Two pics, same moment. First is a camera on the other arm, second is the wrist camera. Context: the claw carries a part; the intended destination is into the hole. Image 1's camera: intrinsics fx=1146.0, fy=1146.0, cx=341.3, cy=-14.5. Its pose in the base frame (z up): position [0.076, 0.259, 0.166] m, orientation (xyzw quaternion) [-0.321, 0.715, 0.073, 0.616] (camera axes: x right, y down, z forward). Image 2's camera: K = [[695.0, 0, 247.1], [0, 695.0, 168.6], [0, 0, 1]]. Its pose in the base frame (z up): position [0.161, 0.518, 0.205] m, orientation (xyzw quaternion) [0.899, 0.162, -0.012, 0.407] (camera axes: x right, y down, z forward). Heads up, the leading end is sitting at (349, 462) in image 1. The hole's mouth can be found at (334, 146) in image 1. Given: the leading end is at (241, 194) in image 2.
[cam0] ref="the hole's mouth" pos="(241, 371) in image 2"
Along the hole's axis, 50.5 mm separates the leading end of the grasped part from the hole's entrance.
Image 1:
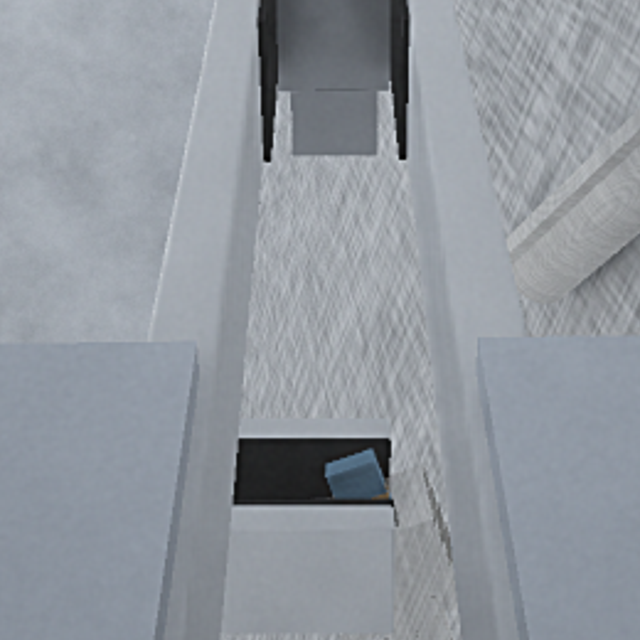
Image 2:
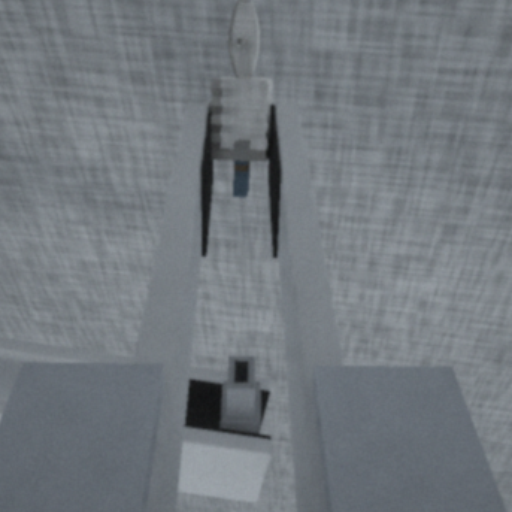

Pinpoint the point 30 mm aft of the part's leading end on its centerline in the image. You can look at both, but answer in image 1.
(410, 618)
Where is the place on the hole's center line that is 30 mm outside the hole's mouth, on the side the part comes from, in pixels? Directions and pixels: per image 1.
(336, 339)
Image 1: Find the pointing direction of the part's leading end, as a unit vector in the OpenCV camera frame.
[-0.32, -0.91, -0.26]
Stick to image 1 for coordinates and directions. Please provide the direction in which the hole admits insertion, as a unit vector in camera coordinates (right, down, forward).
[-0.01, -0.96, -0.27]
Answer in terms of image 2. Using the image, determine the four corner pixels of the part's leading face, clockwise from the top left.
(236, 191), (249, 191), (246, 197), (232, 197)
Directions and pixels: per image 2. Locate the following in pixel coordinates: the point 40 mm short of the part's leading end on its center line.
(244, 12)
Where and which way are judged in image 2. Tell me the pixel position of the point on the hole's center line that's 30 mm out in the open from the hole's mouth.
(243, 274)
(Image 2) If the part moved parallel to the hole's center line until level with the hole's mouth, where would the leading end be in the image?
(238, 366)
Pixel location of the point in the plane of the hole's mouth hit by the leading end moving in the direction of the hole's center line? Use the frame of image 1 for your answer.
(347, 149)
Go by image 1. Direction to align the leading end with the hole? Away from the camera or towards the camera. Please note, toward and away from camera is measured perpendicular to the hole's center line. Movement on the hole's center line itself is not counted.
Away
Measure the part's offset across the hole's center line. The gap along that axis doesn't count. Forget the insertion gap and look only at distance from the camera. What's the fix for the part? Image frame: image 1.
Move it away from the camera.
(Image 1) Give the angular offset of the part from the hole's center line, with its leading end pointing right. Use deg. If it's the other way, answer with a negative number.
-18.2
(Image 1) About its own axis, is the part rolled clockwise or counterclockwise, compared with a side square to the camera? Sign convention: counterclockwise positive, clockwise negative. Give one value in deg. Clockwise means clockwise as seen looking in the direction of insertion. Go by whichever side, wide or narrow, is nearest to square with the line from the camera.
9.2
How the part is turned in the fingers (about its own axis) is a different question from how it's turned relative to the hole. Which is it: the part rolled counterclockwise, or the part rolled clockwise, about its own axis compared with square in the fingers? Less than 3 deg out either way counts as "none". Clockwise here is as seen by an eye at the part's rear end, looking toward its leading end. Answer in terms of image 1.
Clockwise
